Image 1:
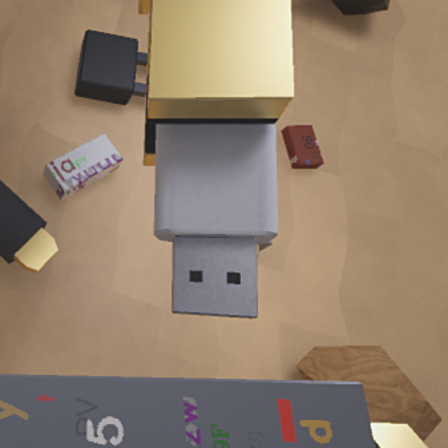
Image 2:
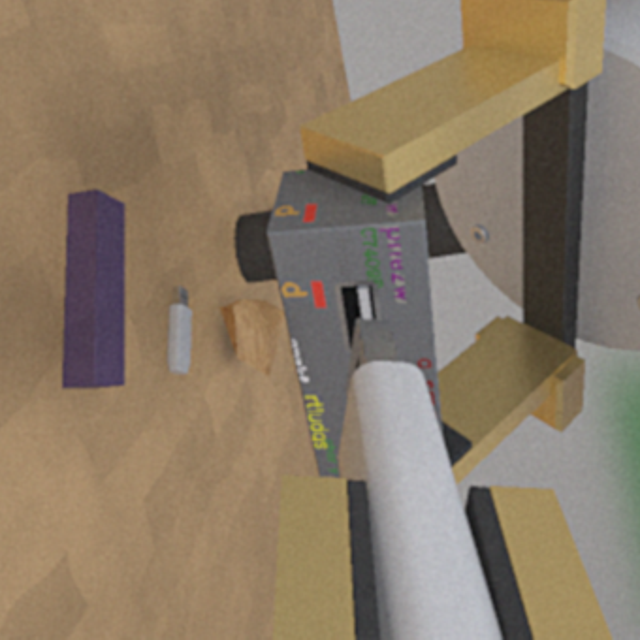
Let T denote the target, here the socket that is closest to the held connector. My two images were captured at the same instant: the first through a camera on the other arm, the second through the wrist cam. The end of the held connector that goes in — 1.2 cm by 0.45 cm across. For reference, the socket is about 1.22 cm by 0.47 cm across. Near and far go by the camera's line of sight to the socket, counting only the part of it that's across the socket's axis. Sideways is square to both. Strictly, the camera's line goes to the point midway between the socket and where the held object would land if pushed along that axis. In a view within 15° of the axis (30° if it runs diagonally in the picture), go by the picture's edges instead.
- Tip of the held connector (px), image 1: (212, 315)
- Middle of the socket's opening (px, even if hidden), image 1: (205, 381)
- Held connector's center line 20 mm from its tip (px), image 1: (212, 190)
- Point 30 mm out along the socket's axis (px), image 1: (187, 196)
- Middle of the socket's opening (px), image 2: (360, 317)
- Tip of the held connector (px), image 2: (366, 354)
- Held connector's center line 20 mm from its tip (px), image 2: (389, 470)
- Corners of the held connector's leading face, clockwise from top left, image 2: (356, 317), (389, 319), (376, 389), (345, 387)
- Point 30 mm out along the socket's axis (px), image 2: (353, 492)
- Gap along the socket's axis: 9.6 mm
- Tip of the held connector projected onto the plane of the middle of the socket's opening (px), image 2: (368, 309)
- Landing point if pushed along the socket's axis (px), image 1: (219, 381)
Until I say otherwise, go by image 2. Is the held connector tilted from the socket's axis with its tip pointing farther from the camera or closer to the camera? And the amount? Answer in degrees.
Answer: 4° farther
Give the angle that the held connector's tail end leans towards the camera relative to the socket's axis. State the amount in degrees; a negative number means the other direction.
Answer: 4
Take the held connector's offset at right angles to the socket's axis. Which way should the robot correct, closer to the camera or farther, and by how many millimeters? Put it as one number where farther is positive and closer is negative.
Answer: +1.7 mm
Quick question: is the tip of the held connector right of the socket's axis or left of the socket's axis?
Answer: Right
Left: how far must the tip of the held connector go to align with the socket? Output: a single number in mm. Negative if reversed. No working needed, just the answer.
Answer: 1.1
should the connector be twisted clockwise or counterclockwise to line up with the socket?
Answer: counterclockwise
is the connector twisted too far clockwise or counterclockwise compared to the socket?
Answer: clockwise
